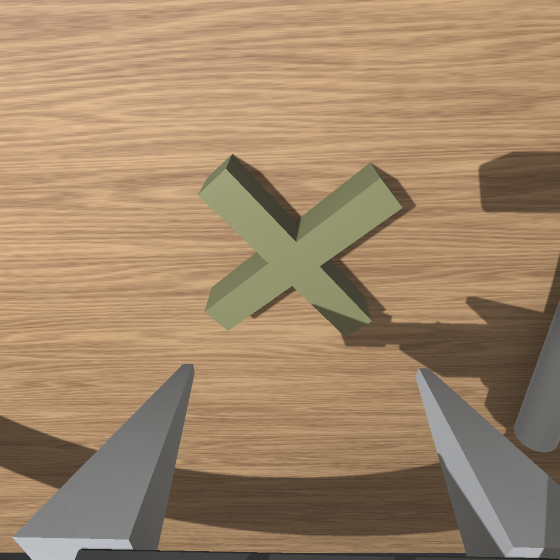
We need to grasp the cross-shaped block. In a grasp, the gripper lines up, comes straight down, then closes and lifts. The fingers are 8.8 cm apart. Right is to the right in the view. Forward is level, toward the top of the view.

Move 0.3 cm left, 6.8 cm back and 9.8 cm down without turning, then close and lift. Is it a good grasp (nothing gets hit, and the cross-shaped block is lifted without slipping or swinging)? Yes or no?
No

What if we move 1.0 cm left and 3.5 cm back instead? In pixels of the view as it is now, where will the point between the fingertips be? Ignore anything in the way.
(279, 424)

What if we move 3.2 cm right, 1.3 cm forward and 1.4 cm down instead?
(383, 322)

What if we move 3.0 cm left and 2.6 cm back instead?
(234, 411)

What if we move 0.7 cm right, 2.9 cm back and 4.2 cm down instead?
(313, 348)

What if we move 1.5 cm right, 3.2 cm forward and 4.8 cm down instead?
(336, 241)

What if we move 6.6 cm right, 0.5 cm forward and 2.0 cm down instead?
(456, 327)

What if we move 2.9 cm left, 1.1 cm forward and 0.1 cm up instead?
(230, 351)

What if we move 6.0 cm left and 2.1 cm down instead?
(168, 332)
